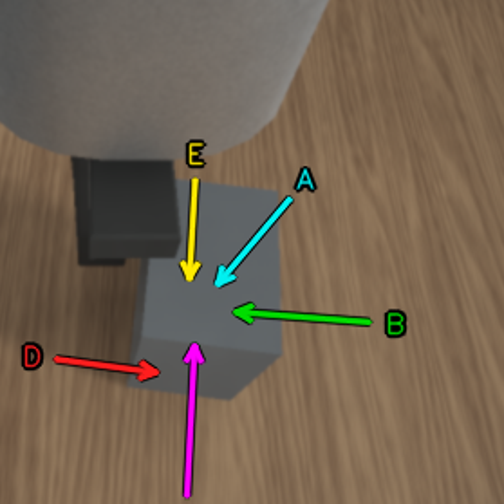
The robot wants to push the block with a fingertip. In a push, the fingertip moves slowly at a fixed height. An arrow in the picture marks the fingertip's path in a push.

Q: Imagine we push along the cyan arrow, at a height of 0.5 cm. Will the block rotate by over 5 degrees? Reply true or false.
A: false
